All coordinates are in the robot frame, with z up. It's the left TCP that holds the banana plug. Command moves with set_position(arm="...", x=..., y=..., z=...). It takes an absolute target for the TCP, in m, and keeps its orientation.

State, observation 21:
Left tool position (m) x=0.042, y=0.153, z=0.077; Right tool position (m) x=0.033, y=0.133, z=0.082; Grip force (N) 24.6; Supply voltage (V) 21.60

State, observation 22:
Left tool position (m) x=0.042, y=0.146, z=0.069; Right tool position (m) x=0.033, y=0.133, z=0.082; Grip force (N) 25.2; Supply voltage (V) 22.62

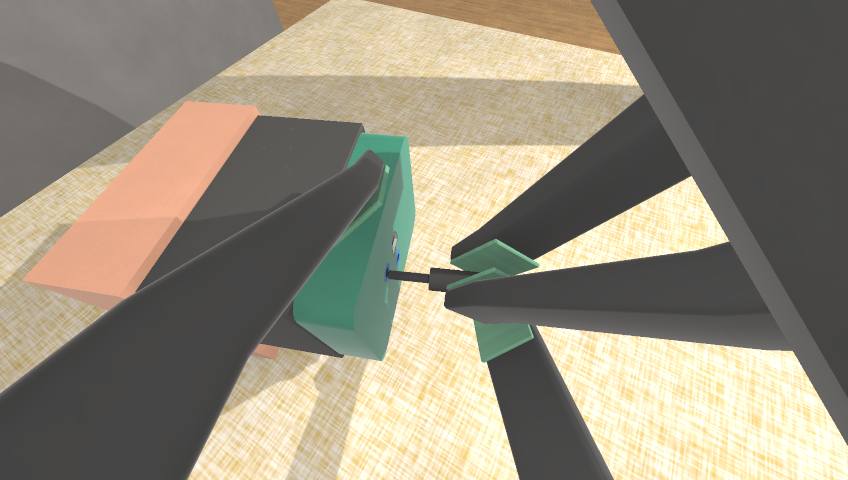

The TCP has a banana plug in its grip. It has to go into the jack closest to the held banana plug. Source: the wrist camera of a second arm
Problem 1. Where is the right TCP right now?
x=0.033, y=0.133, z=0.082
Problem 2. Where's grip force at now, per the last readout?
25.2 N
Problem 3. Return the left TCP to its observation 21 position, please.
set_position(arm="left", x=0.042, y=0.153, z=0.077)
